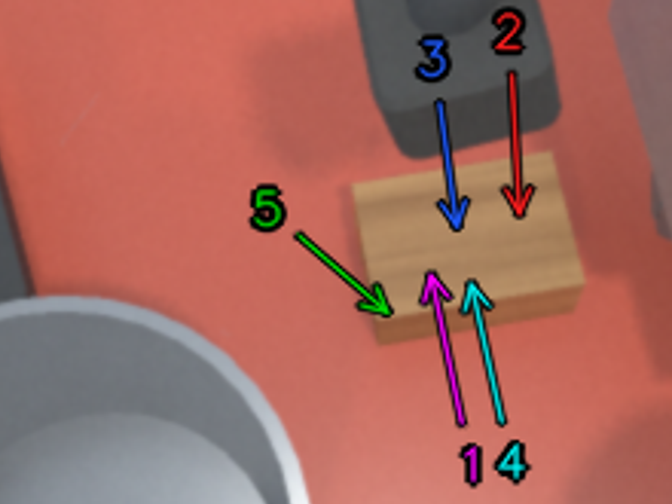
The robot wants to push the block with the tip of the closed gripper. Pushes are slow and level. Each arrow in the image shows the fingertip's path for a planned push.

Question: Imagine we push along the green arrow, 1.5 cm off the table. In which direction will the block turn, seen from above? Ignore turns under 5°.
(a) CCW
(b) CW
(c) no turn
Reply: a
